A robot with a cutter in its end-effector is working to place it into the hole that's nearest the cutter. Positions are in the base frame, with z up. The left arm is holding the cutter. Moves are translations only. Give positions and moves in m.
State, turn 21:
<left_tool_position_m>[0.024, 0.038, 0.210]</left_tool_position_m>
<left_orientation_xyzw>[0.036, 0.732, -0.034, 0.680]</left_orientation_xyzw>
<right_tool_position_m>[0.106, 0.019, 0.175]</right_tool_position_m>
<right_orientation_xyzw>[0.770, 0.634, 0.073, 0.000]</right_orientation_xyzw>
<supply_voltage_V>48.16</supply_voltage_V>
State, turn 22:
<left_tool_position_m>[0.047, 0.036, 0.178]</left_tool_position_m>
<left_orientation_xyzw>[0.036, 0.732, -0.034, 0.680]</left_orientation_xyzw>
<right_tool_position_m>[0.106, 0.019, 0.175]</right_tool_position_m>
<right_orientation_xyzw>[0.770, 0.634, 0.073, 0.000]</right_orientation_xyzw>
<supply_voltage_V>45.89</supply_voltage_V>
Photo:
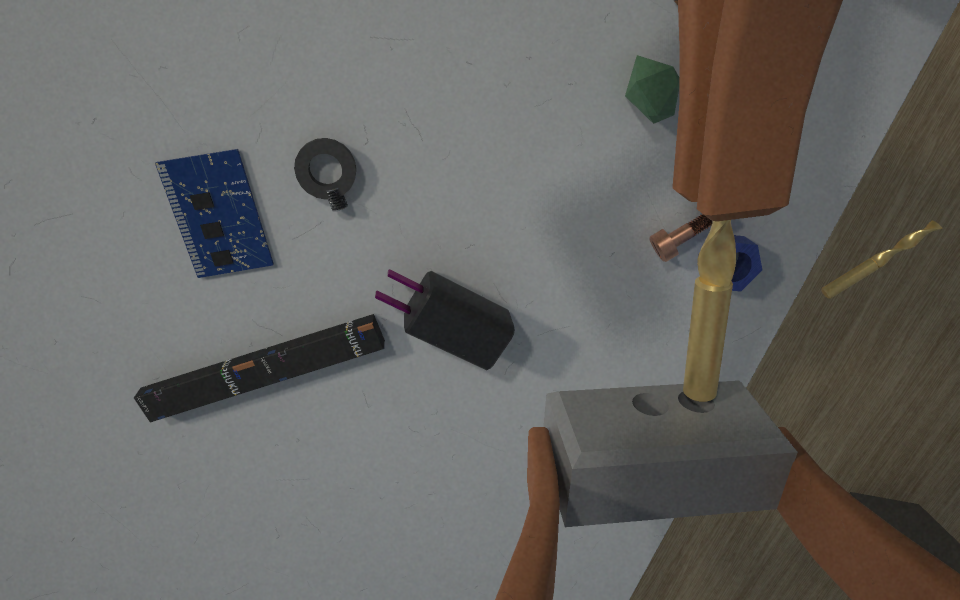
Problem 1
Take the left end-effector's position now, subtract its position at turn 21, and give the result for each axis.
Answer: [0.023, -0.002, -0.032]
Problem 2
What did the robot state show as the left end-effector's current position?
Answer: [0.047, 0.036, 0.178]
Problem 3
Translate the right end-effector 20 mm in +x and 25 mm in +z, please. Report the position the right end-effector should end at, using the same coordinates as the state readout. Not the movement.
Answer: [0.126, 0.019, 0.200]
